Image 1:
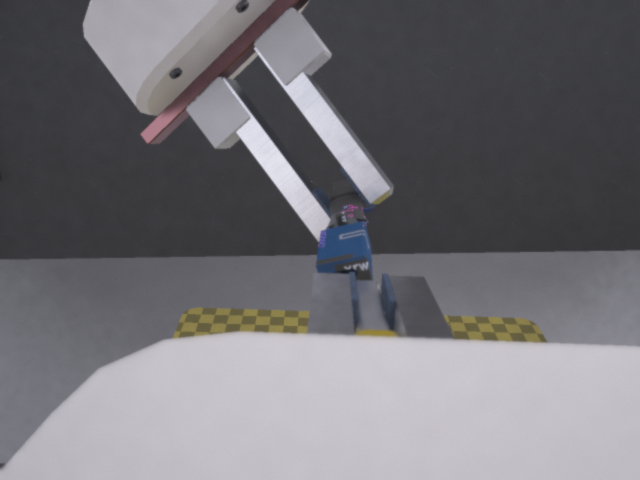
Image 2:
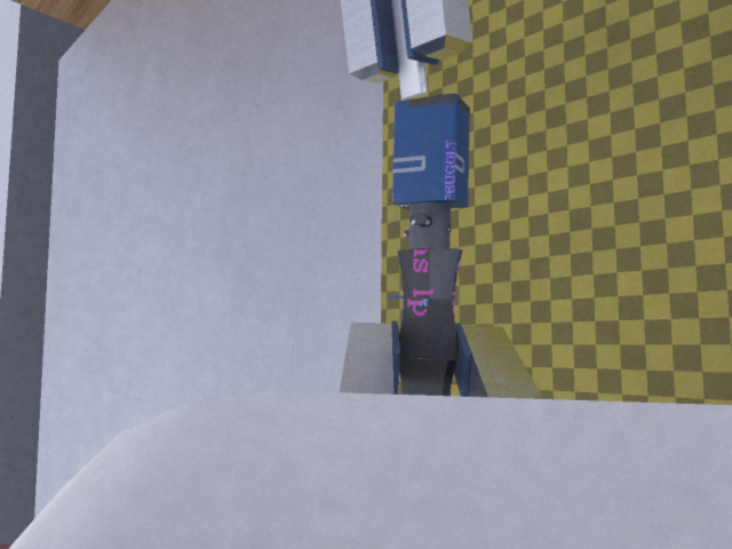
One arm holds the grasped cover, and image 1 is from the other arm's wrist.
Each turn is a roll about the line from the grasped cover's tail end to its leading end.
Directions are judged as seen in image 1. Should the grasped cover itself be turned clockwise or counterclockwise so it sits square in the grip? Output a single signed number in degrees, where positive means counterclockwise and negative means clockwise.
+25
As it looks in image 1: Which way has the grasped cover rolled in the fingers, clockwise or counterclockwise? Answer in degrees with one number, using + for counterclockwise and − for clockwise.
-25
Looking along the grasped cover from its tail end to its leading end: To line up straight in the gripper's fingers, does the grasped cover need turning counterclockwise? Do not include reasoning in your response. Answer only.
No
